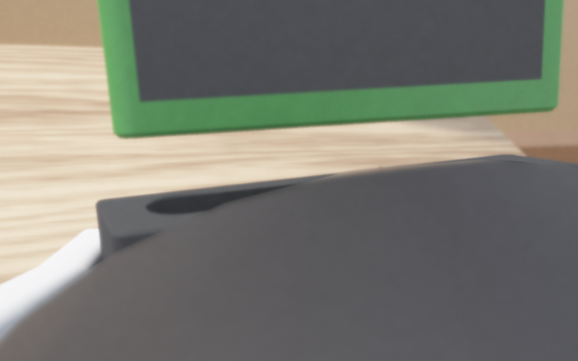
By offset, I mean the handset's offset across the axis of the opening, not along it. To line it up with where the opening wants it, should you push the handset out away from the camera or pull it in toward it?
Push out
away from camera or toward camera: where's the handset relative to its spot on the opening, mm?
toward camera, 5.5 mm
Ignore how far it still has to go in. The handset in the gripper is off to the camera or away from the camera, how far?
To the camera, 5.5 mm.
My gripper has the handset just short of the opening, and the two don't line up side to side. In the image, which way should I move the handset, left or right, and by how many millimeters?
Right, 3.2 mm
